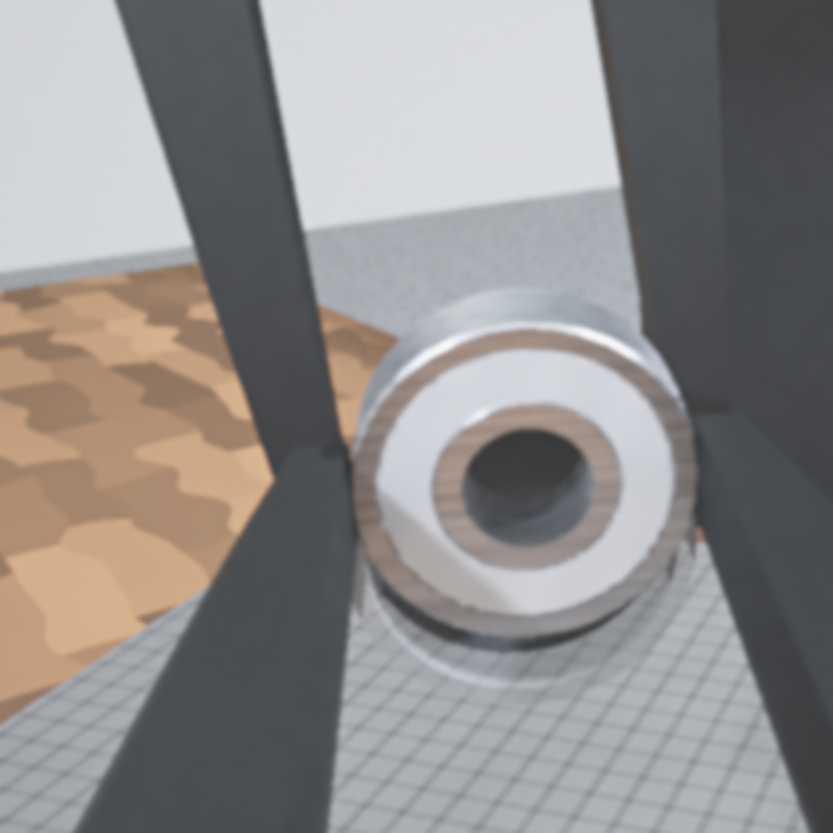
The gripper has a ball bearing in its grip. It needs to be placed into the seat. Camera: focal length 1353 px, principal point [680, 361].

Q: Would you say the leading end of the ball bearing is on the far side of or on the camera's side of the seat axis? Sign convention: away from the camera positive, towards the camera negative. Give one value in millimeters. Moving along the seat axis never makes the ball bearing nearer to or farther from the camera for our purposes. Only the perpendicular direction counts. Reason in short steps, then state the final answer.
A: Leading end at [522, 442], seat at [524, 551]
Gap along the axis ≈ 3.0 mm
Pushed straight in, it lands at [520, 433]
Its miss has a component of 116.5 px towards the camera
Scale that way ≈ 7.72 px/mm
Offset = 116.5 / 7.72 = 15.1 mm
Answer: -15.1
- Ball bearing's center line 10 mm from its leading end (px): [527, 481]
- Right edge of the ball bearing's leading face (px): [681, 418]
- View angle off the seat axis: 26°
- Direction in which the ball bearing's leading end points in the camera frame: [-0.16, -0.36, 0.92]
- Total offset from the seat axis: 15.2 mm
